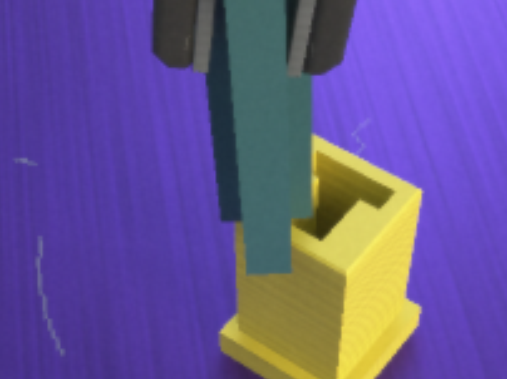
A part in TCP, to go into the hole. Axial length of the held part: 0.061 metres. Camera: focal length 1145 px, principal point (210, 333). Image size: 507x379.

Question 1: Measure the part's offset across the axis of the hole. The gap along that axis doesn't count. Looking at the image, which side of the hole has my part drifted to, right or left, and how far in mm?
Left, 8 mm

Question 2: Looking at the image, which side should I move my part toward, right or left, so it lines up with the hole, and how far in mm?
Right, 8 mm

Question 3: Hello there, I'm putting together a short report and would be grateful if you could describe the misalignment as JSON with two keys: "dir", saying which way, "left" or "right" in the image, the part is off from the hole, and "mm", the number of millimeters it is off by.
{"dir": "left", "mm": 8}

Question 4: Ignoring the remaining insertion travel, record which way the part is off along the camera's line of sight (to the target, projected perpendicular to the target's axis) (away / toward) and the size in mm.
Toward, 7 mm

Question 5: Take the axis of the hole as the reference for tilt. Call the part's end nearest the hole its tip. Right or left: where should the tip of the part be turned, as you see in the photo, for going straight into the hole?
left

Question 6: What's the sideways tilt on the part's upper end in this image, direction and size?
Left, 2°

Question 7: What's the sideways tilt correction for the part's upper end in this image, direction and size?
Right, 2°

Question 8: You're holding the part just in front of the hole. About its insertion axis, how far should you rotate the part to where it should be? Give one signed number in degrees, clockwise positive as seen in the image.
+39°

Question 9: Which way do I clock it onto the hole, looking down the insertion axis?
Clockwise

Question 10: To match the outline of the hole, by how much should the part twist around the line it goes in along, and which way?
Clockwise, 39°.
